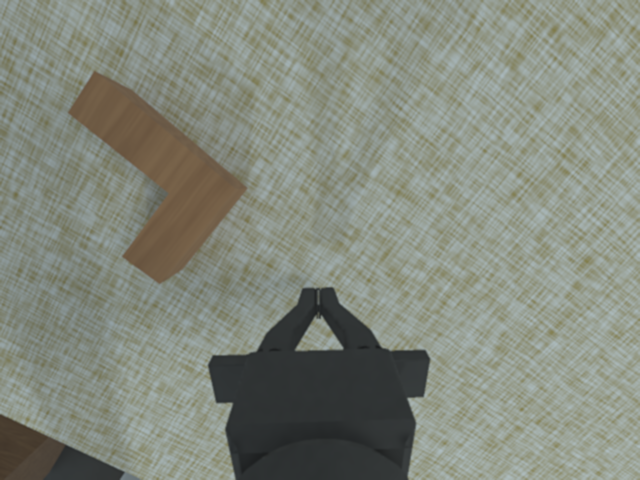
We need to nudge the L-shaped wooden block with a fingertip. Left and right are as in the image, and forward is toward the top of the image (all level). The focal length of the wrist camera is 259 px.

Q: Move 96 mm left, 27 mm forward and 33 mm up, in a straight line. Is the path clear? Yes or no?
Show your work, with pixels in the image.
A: Path of the gripper's tip: (318, 294) to (121, 272)
Height above the table: 18 mm to 51 mm
Nothing is in the way.
Answer: Yes

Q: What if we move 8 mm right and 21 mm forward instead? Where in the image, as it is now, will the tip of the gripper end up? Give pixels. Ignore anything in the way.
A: (331, 262)

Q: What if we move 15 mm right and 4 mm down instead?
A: (340, 292)

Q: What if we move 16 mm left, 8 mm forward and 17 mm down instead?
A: (294, 273)
